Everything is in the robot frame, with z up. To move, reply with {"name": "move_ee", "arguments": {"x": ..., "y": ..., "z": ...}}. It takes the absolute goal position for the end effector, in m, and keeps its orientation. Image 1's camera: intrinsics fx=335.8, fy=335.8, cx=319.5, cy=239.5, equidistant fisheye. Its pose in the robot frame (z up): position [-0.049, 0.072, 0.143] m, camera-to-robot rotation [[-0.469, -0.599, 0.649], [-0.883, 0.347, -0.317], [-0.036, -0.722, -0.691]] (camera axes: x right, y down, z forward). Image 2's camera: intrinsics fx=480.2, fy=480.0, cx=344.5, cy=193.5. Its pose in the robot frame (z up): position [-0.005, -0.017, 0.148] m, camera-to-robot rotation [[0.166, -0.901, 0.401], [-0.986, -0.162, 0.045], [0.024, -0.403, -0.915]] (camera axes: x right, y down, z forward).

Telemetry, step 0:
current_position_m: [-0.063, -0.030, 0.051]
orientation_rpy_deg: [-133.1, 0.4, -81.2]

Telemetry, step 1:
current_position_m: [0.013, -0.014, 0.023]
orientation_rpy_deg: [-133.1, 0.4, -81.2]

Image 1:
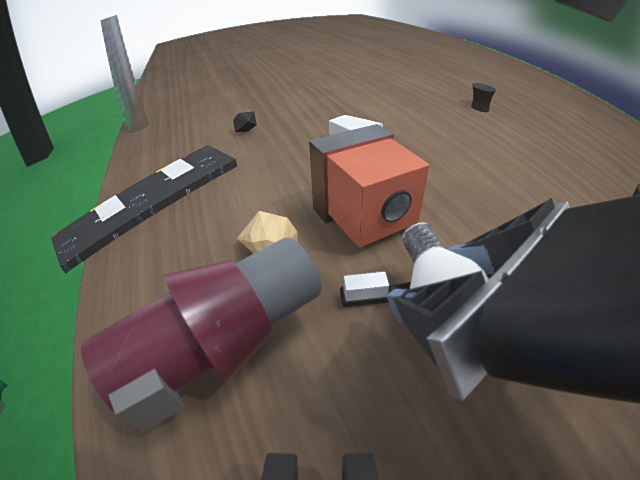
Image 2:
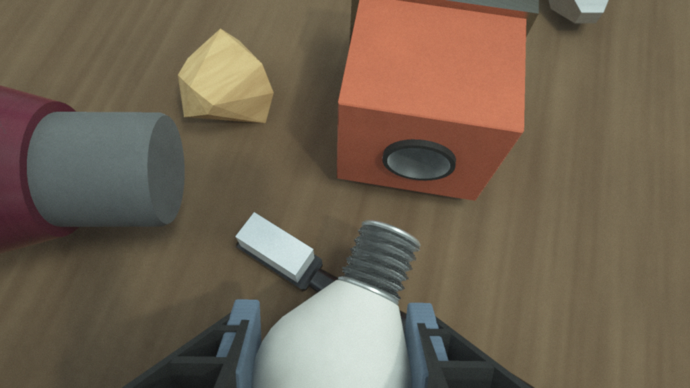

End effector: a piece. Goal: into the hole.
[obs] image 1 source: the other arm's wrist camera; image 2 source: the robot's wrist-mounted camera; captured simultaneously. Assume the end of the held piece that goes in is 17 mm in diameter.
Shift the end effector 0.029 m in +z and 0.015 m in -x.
{"name": "move_ee", "arguments": {"x": -0.002, "y": -0.014, "z": 0.052}}
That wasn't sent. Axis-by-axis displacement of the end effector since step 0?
[0.076, 0.016, -0.028]
